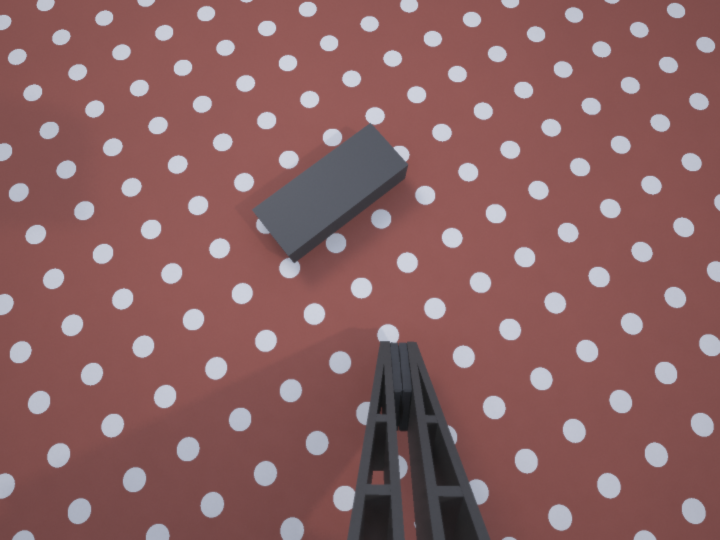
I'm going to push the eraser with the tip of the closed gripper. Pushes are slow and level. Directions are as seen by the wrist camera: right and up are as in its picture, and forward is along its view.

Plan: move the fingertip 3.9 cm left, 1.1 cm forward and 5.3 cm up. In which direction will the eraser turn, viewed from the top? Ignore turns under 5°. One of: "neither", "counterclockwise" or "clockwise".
clockwise

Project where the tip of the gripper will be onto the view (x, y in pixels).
(280, 201)

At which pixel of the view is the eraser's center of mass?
(332, 193)

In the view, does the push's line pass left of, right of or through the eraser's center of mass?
Left of it
